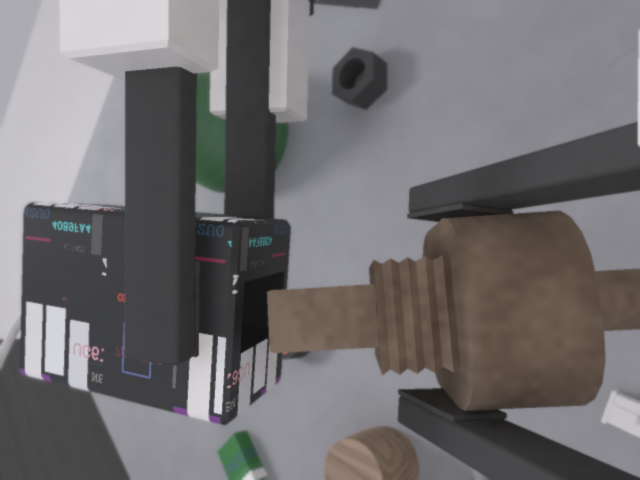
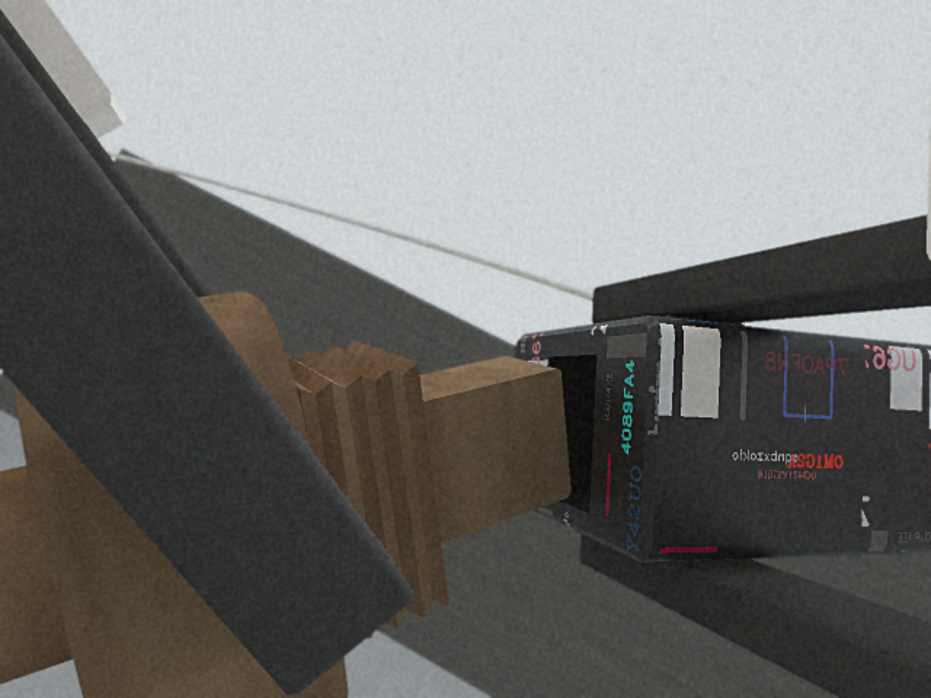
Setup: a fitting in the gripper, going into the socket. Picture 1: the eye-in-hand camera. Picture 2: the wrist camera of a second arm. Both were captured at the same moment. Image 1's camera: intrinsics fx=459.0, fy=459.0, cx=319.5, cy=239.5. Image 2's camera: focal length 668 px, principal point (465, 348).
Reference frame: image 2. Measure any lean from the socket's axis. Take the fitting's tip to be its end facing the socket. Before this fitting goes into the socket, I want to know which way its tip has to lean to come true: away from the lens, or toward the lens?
Toward the lens
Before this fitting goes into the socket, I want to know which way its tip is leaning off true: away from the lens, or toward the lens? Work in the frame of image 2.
Away from the lens
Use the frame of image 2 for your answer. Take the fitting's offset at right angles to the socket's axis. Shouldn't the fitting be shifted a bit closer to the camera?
Yes
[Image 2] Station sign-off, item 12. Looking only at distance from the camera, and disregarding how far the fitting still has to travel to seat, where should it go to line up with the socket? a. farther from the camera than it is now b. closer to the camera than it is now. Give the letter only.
b
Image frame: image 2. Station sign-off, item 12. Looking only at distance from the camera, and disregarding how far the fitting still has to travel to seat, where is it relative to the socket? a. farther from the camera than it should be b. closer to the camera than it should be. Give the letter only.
a
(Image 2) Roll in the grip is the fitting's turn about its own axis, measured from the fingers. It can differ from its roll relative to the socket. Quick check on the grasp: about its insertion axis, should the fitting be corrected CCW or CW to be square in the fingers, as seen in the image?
CCW
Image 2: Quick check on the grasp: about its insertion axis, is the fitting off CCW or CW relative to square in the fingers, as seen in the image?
CW
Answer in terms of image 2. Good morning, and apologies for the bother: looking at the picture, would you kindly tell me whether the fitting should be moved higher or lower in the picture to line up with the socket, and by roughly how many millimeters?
Lower, by 0.8 mm
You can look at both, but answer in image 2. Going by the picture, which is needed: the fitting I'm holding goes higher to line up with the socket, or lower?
lower
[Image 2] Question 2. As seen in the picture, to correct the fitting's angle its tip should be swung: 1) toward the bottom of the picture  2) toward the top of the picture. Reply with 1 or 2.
1
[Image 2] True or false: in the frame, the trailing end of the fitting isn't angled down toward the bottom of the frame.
False
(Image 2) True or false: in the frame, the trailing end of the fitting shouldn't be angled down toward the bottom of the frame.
True
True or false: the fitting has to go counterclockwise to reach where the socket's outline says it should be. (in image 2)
True.
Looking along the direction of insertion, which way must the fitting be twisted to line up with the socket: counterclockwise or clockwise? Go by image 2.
counterclockwise
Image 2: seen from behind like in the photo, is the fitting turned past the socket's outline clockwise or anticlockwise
clockwise
